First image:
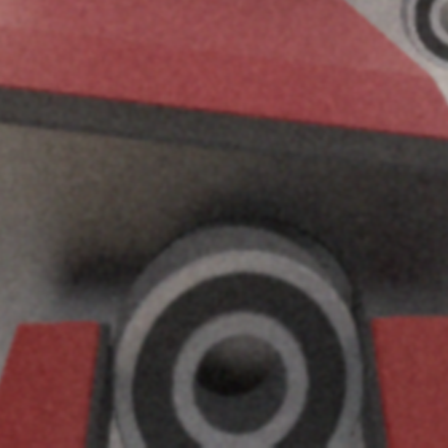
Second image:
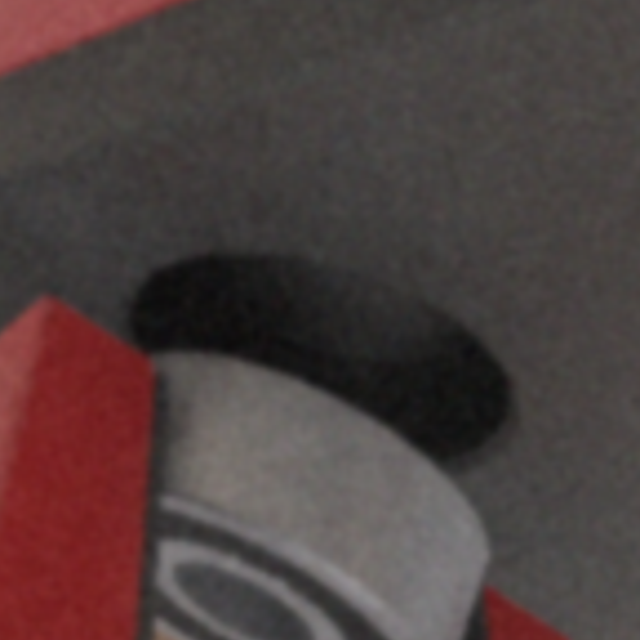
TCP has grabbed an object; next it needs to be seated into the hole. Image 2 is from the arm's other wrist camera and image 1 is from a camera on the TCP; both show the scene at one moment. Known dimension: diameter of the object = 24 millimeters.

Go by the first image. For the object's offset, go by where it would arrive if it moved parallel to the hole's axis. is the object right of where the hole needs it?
no

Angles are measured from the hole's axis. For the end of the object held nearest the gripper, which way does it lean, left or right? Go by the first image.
right

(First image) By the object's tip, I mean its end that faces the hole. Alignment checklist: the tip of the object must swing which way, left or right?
right

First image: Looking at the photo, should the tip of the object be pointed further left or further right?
It should be pointed further right.

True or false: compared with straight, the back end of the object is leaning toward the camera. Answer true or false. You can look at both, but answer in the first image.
true

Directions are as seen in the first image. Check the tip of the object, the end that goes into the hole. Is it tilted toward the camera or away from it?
Away from it

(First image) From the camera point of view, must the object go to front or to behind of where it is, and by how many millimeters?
To behind, 1 mm
